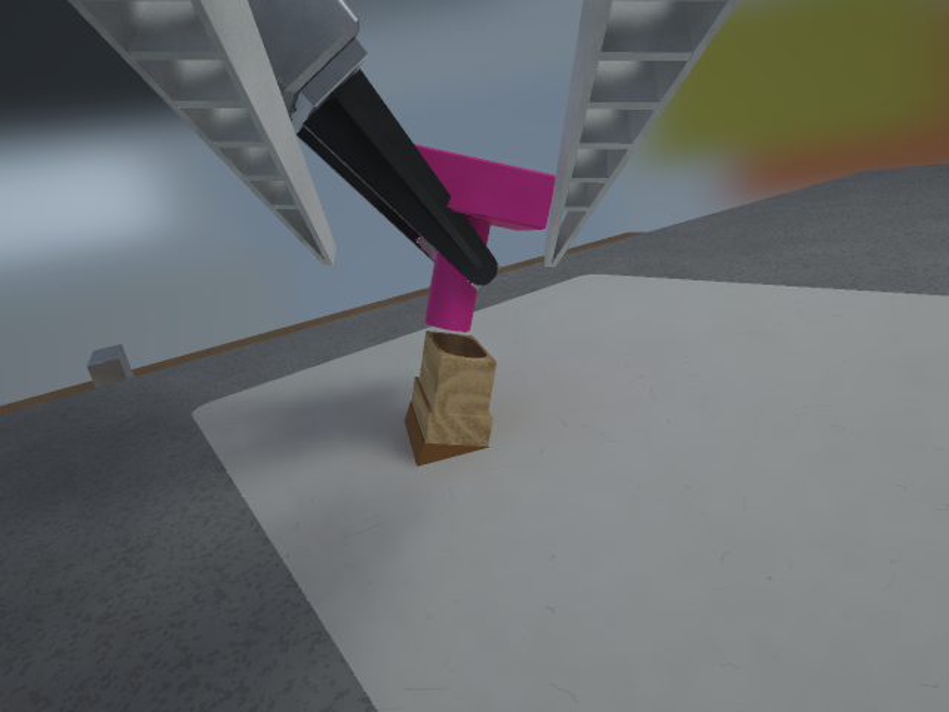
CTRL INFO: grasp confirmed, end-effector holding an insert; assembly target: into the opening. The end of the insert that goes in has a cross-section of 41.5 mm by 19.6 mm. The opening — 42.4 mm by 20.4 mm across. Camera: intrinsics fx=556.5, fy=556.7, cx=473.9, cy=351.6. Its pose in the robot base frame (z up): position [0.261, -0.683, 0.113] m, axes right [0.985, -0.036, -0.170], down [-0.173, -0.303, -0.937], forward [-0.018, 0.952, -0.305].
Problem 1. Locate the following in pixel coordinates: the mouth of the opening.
(458, 344)
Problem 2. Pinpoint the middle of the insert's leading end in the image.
(446, 322)
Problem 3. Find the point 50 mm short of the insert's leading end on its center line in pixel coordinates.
(467, 209)
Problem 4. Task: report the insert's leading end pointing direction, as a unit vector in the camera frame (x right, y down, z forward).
[-0.19, 0.96, 0.19]
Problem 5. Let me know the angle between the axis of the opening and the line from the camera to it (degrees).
77 degrees
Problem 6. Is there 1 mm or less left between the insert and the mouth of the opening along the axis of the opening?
no
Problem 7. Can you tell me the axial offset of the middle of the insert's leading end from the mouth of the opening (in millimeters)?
9 mm
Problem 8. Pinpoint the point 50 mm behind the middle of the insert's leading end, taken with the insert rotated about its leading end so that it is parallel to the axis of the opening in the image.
(463, 208)
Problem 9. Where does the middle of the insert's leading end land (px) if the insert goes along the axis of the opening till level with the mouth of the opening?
(443, 342)
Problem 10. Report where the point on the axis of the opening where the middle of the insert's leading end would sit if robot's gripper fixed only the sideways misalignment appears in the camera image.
(461, 325)
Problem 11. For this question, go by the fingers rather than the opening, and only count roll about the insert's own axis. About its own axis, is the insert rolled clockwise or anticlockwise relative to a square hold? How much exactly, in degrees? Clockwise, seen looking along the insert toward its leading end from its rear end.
clockwise, 15 degrees
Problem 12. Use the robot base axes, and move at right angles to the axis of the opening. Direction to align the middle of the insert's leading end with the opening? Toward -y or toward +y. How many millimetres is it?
Unclear from this view: probably between 3 mm -y and 10 mm +y. I'd look again from closer, or from another side.
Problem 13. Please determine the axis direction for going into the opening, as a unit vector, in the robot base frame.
[-0.32, -0.06, -0.94]
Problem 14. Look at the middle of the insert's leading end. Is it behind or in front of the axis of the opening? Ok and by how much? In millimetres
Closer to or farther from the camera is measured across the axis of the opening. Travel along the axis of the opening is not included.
Hard to tell from this view: somewhere between 9 mm in front and 4 mm behind. A closer look or another angle would help.
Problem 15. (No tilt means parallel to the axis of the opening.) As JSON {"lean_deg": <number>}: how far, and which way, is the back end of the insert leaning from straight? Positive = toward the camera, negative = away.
{"lean_deg": -3}
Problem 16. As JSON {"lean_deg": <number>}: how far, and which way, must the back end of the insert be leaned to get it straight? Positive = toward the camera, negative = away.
{"lean_deg": 3}
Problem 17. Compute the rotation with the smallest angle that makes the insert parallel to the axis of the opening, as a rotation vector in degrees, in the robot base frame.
[3, -2, -1]
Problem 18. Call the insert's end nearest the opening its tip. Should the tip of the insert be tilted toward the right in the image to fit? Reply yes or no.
yes
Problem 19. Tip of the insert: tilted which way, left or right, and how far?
2° to the left
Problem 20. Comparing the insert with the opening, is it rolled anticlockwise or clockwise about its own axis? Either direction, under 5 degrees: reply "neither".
clockwise
